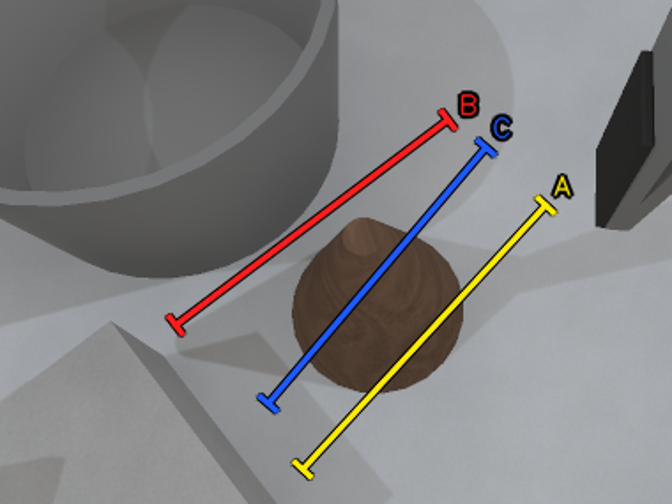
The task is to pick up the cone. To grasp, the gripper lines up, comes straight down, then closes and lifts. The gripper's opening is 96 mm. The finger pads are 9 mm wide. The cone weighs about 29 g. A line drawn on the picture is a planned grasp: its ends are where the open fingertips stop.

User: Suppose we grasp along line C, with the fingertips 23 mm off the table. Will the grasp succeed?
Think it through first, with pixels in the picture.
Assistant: Open fingertips: (268, 403) and (485, 147)
Way in: clear.
The fingers overlap it by 32 mm from their tips.
Width at the pads: 34 mm
Once gripped, the pads press on it about 20° from head-on.
Weight: about 29 g
Center of mass: (374, 289), 0 mm horizontally from the middle of where it's gripped
The pads can hold that.
Answer: Yes.
